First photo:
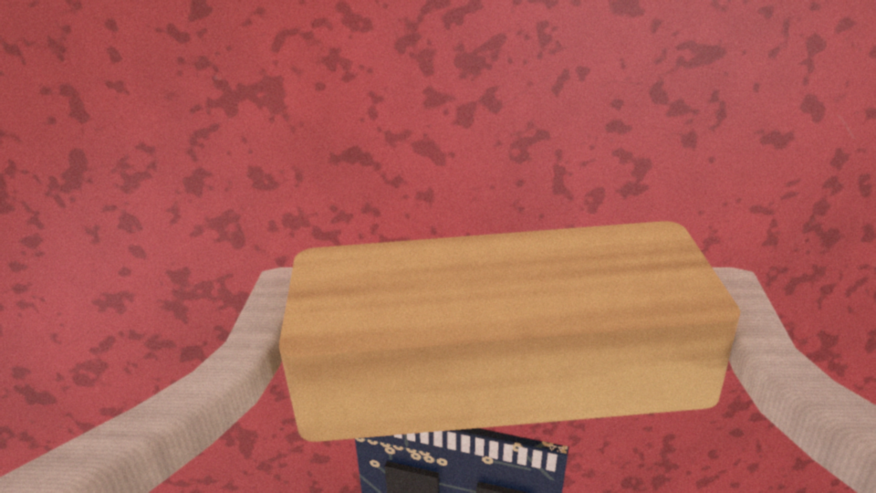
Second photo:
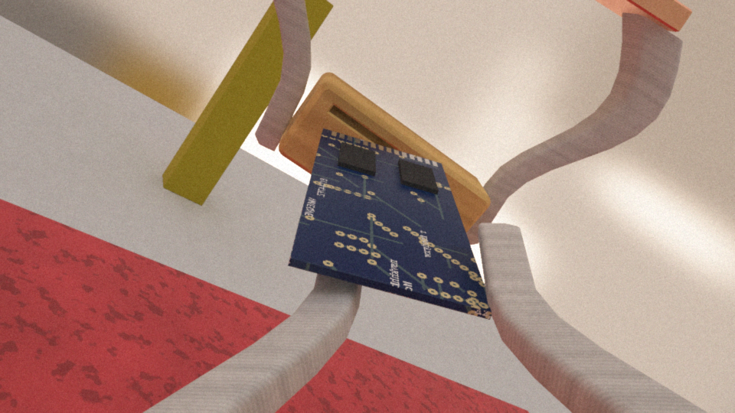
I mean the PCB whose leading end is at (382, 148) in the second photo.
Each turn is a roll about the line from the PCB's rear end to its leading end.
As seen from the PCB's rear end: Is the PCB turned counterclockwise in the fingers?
no
